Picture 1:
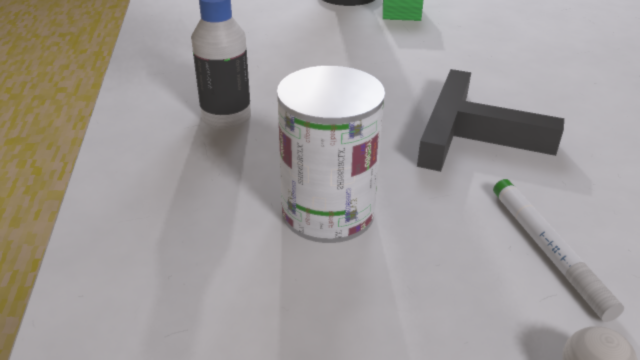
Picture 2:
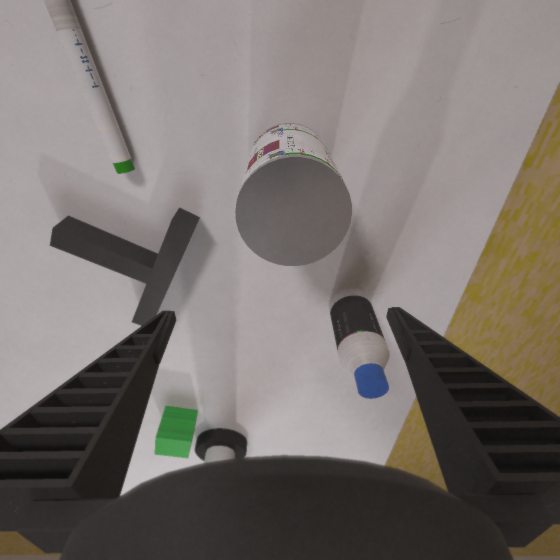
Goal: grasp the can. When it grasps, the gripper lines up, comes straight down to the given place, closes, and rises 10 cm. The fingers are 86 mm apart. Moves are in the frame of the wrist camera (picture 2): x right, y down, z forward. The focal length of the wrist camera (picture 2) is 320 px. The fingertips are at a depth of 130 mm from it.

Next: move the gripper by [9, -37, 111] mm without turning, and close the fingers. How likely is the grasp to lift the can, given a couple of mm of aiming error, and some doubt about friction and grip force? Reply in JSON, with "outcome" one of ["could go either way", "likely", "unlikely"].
{"outcome": "unlikely"}
